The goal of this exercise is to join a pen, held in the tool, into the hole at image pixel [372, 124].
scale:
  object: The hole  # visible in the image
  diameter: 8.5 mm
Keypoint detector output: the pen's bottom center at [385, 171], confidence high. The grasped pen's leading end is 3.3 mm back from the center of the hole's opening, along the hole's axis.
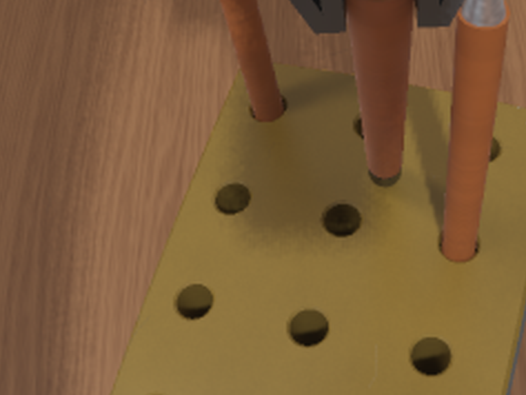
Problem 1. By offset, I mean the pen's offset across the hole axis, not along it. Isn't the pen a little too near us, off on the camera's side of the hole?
Yes

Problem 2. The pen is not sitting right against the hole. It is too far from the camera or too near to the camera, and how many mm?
Too near to the camera, by 16 mm.

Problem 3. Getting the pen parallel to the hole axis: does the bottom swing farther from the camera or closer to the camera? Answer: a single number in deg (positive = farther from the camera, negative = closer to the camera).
-21

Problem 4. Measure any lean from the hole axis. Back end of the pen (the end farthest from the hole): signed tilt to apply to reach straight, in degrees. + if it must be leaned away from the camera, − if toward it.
21°
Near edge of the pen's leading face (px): [386, 183]
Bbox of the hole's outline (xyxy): [355, 110, 390, 138]
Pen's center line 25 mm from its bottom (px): [384, 146]
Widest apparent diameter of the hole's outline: 35 px
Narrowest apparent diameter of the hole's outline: 28 px
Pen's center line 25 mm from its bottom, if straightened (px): [380, 106]
